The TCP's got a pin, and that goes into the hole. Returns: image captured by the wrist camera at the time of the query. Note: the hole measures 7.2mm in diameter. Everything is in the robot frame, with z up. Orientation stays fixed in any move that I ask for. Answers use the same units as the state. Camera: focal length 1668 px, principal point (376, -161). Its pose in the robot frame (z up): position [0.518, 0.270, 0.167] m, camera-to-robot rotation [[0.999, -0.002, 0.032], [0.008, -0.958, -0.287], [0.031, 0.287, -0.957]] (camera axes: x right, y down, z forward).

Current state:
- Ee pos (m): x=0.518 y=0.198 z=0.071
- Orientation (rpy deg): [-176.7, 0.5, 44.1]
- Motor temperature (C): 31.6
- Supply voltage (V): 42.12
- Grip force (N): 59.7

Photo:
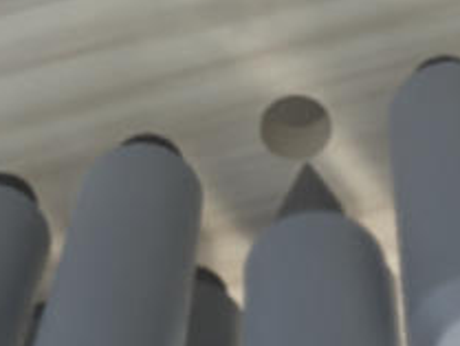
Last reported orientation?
[-176.7, 0.5, 44.1]
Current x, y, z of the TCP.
x=0.518 y=0.198 z=0.071
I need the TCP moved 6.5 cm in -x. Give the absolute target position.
x=0.453 y=0.198 z=0.071
